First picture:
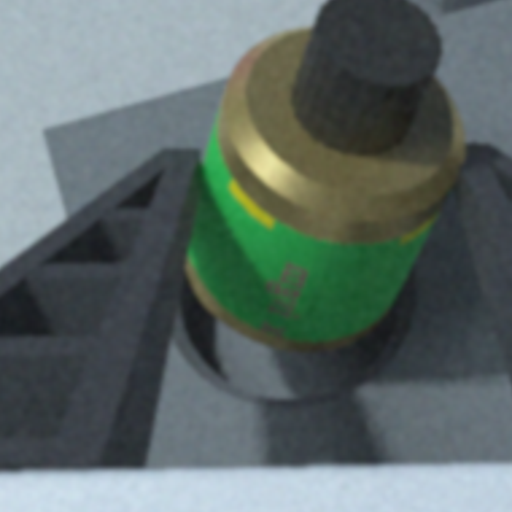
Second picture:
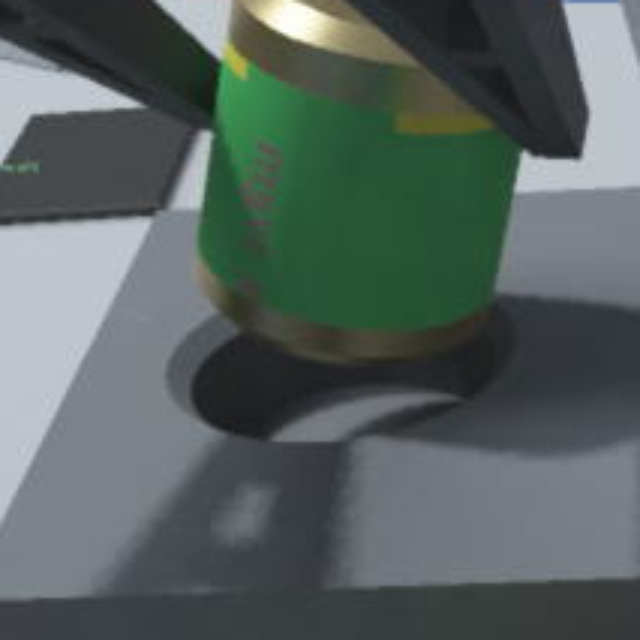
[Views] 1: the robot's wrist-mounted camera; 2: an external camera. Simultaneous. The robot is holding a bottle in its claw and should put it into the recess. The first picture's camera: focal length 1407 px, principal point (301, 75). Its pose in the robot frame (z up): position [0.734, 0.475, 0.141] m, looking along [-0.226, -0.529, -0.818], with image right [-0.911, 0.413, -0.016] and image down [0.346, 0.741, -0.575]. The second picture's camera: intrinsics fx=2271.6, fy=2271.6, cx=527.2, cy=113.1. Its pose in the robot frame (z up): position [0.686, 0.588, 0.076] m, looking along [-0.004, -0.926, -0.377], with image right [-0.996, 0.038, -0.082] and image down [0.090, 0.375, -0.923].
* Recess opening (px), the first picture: (289, 287)
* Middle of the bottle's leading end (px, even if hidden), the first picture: (288, 263)
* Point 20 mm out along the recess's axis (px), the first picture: (285, 210)
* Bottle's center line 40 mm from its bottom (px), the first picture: (370, 57)
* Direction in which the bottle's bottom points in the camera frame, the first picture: [-0.22, 0.64, 0.73]
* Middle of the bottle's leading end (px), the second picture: (339, 302)
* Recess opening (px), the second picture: (341, 352)
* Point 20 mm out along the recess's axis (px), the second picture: (316, 156)
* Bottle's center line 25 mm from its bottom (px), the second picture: (382, 55)
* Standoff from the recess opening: 4.7 mm
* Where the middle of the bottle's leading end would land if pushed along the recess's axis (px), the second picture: (345, 347)
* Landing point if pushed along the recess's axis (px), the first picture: (289, 280)

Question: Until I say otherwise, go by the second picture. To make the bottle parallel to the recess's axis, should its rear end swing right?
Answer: No

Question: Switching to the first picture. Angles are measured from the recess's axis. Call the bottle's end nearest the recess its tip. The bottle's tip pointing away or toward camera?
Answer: toward

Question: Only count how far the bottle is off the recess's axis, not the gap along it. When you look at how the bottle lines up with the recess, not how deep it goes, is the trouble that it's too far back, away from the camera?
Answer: Yes

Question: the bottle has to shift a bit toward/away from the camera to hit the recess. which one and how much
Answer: toward, 1.0 mm
